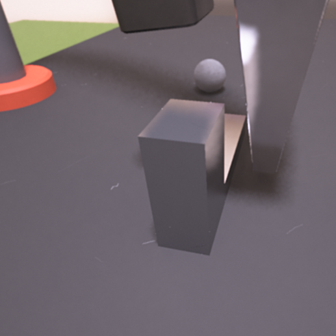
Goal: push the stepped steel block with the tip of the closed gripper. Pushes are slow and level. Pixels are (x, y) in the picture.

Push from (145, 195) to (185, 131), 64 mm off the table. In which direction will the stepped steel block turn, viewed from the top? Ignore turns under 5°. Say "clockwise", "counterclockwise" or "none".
none
